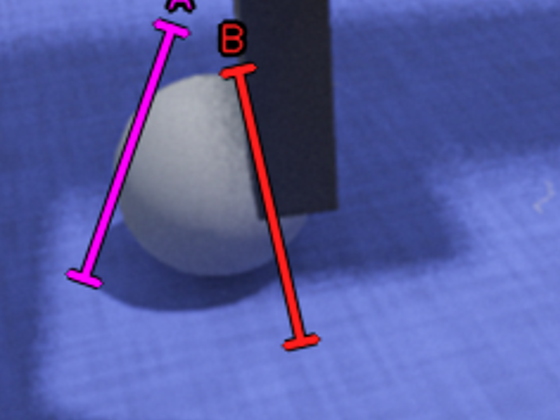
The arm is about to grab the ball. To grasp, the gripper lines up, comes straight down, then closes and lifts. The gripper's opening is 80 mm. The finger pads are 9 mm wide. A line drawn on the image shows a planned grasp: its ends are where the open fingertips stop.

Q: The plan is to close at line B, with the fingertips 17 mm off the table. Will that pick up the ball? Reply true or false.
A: true
